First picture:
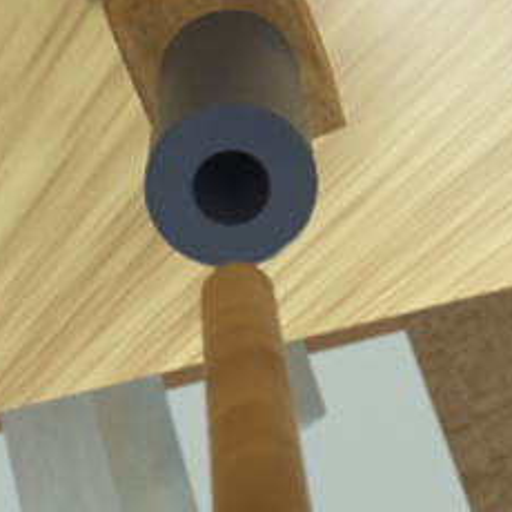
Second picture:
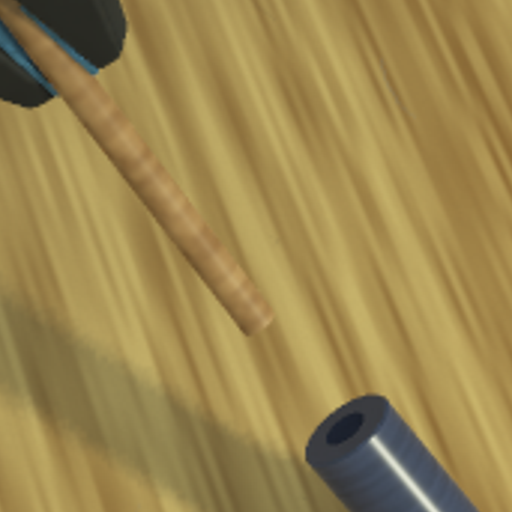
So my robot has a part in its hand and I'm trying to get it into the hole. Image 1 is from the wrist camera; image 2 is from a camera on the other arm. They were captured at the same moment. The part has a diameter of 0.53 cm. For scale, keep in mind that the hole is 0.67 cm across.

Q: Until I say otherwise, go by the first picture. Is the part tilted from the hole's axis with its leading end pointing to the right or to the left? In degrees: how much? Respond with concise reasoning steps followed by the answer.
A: Leading end at (237, 298)
20 mm back along its center line: (255, 454)
If it were straight, that would be at (241, 450)
The difference has a component of 14.0 px to the right
At about 17.61 px/mm, that's 14.0 / 17.61 = 0.8 mm
Its tail end leans asin(0.8 / 20) = 2° that way, so its leading end points to the left
Final answer: Left, 2°

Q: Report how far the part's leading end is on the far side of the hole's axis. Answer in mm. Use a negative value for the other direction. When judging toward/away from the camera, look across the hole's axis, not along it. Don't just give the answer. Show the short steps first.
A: The first picture: leading end at (237, 298), hole at (231, 187)
The second picture: leading end at (259, 323), hole at (344, 428)
Let g be the gap along the axis, d the offset away from the first picture's camera, and s the offset to the right in the first picture
s ≈ 0.3 mm
In the first picture it looks 7.5 mm out along the axis: 0.35 g + 0.94 d = 7.5
In the second picture it looks 19.2 mm out along the axis: 0.9 g - 0.43 d + 0.06 s = 19.2
Solving: g = 21.3 mm, d = 0.0 mm
Final answer: 0.0

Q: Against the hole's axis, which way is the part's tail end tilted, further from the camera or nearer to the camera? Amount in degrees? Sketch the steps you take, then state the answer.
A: Leading end at (237, 298)
20 mm back along its center line: (255, 454)
If it were straight, that would be at (241, 450)
The difference has a component of 4.4 px further from the camera
At about 16.47 px/mm, that's 4.4 / 16.47 = 0.3 mm
Its tail end leans asin(0.3 / 20) = 1° that way, so its leading end points nearer to the camera
Final answer: Further, 1°
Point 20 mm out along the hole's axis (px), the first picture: (233, 289)
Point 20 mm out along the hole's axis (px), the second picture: (263, 331)
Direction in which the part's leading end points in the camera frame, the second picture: [0.60, 0.72, 0.34]
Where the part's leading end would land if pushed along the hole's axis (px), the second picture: (346, 427)
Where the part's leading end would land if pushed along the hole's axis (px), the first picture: (234, 187)
